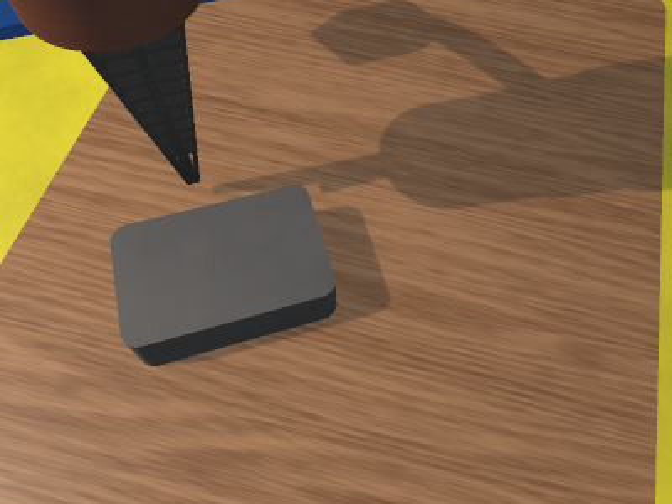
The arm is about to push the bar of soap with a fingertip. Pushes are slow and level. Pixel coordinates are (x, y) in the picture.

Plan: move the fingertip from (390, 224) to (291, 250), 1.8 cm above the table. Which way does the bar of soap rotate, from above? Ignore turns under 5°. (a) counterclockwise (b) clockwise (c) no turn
c
